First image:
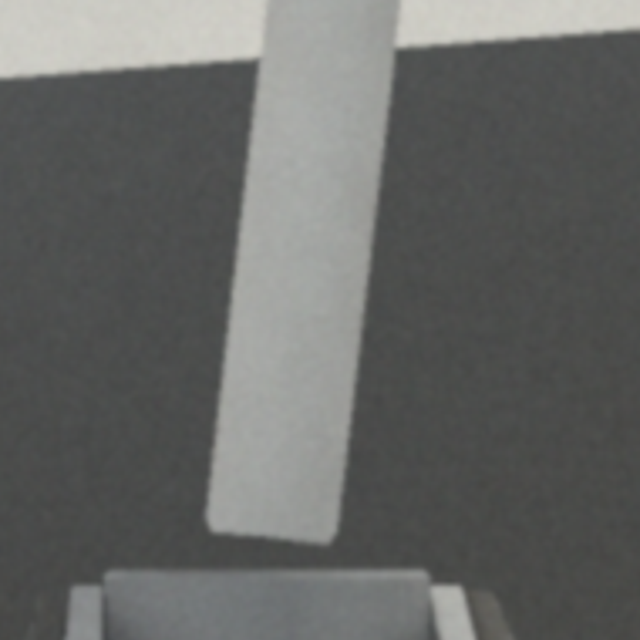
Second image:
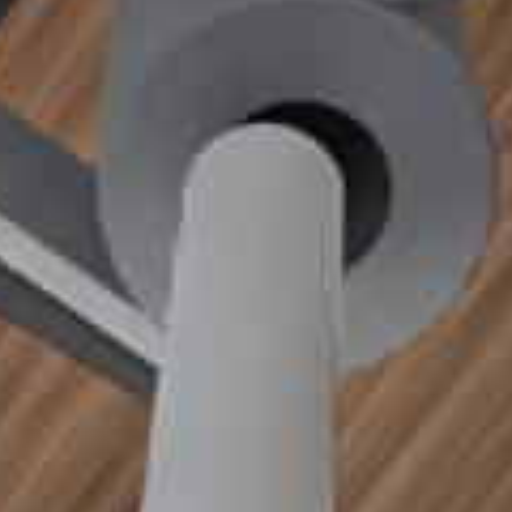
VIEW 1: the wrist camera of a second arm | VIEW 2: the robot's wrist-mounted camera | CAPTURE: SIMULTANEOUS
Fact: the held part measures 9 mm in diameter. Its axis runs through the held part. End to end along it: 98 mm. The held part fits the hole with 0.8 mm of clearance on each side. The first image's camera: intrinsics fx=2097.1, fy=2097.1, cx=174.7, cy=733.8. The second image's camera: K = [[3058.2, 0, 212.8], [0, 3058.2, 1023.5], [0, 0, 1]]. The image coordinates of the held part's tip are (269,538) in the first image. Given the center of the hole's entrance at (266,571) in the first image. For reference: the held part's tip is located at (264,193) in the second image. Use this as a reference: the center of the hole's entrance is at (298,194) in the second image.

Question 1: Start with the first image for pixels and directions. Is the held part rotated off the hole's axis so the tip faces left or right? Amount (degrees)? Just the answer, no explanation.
7° left
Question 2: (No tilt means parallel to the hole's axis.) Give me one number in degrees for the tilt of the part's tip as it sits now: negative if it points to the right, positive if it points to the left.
+7°
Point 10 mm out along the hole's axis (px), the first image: (266,426)
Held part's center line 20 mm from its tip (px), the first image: (304,244)
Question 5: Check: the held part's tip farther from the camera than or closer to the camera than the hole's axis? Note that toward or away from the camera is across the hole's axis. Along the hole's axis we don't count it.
Closer
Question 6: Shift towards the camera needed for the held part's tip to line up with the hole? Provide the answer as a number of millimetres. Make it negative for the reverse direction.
-2
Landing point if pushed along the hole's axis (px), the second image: (264,179)
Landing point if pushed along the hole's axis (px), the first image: (269,571)
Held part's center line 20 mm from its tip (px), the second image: (249,368)
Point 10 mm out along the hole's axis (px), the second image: (302,257)
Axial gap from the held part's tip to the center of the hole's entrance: 2 mm
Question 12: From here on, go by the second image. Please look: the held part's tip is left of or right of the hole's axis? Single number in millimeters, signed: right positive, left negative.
-2
